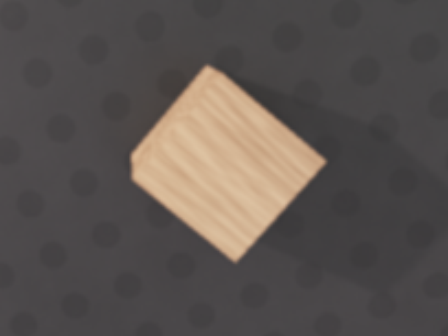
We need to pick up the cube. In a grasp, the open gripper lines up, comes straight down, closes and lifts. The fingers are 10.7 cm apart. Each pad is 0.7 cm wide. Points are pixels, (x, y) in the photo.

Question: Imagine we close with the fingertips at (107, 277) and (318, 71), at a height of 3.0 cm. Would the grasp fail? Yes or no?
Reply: No
